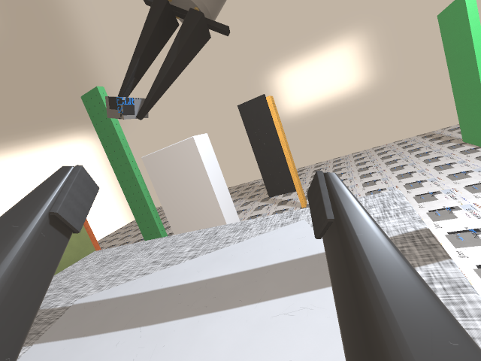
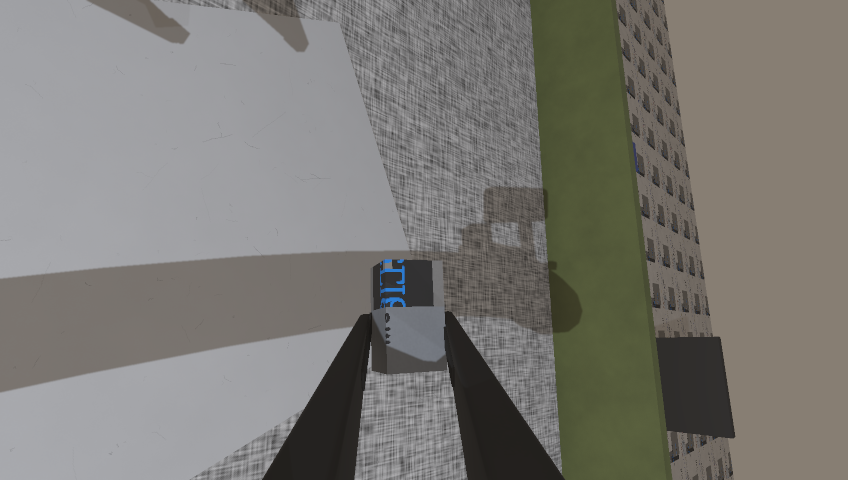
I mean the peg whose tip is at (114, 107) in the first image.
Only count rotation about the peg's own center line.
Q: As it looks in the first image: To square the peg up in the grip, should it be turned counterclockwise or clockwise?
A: clockwise

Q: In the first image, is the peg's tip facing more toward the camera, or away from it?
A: toward

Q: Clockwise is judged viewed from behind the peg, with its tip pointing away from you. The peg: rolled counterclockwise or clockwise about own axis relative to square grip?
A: clockwise

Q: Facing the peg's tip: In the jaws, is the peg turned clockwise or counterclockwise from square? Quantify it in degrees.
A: 18° counterclockwise
